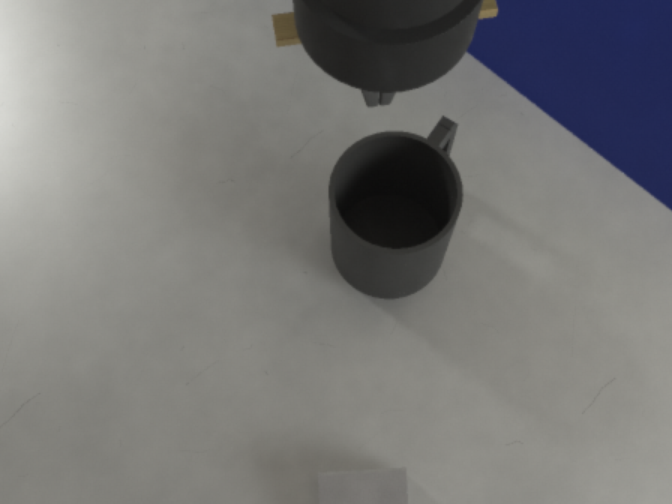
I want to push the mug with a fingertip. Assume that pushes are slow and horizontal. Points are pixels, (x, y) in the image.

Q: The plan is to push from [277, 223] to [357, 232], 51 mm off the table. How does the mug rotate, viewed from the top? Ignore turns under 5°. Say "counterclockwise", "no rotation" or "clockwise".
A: counterclockwise
